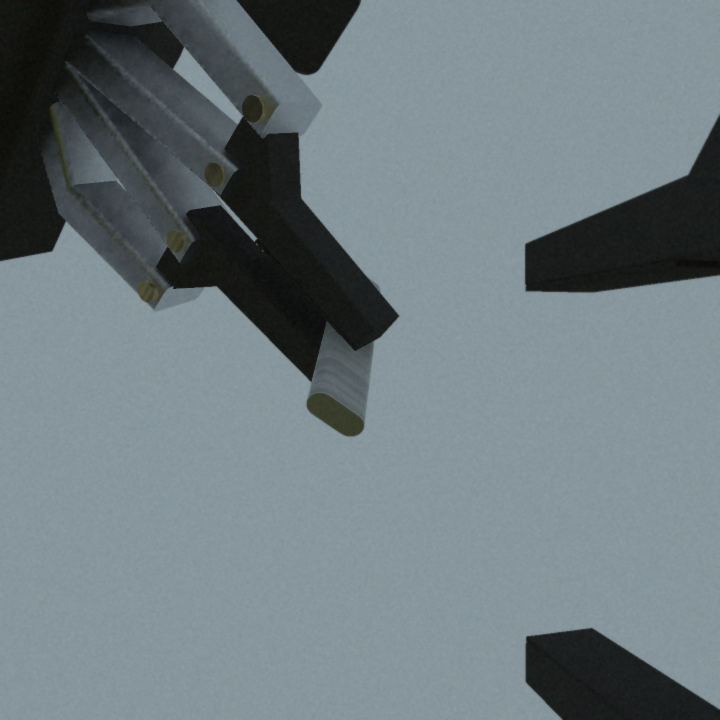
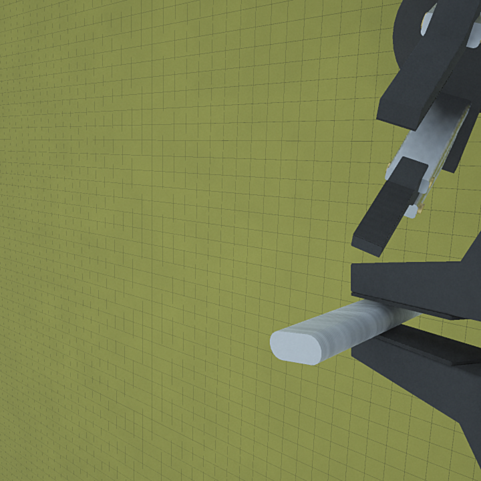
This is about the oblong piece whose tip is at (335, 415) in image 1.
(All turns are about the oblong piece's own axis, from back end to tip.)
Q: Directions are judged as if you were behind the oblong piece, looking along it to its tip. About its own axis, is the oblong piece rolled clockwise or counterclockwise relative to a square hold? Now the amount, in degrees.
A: counterclockwise, 4°

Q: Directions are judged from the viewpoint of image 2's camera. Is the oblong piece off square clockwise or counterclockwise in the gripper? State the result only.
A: counterclockwise

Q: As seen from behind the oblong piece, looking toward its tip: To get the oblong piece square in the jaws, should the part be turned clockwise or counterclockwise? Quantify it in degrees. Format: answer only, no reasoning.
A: clockwise, 4°
